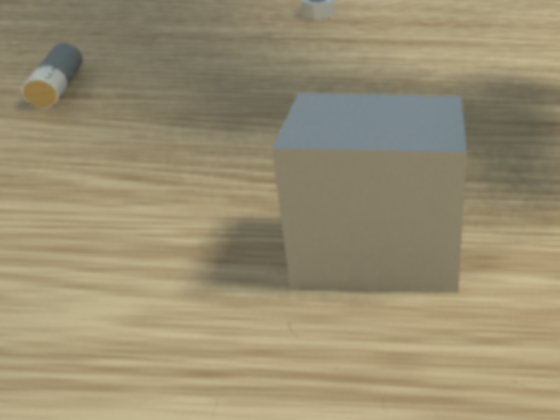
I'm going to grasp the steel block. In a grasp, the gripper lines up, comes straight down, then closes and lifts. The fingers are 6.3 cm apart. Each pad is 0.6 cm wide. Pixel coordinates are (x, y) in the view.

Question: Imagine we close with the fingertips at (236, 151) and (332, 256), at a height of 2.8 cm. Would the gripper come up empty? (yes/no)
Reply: yes
